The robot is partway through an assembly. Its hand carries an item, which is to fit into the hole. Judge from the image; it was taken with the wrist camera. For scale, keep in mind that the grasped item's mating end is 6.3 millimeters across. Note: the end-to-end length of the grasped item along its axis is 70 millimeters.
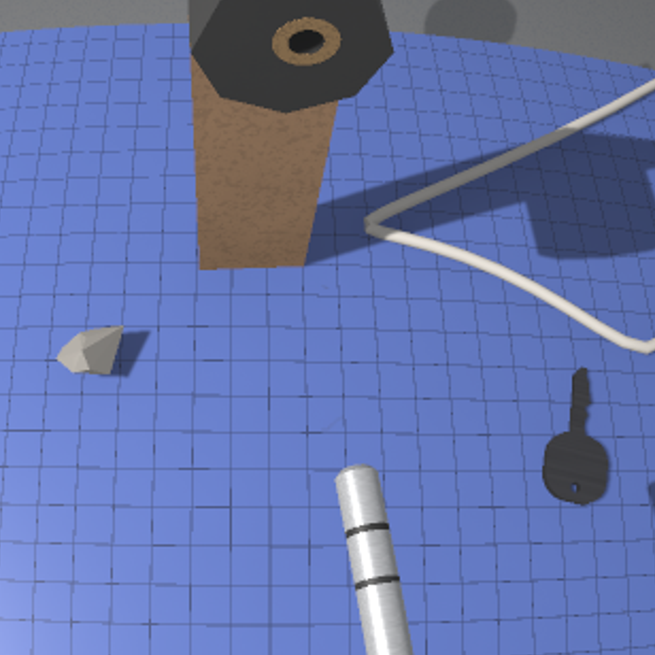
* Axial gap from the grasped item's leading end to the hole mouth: 0.079 m
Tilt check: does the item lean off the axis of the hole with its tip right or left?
Left
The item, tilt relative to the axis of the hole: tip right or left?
Left
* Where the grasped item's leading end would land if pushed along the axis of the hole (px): [304, 55]
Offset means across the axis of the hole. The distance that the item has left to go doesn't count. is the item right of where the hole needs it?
no
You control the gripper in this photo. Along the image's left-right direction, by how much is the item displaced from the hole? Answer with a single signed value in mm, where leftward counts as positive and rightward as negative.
+1 mm
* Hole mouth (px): [306, 42]
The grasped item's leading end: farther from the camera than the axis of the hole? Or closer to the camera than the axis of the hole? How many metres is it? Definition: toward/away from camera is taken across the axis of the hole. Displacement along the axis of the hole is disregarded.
0.004 m farther
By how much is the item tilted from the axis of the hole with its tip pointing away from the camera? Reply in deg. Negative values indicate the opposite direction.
4
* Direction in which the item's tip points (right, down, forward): [-0.14, -0.93, 0.34]
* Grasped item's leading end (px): [355, 469]
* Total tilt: 7°
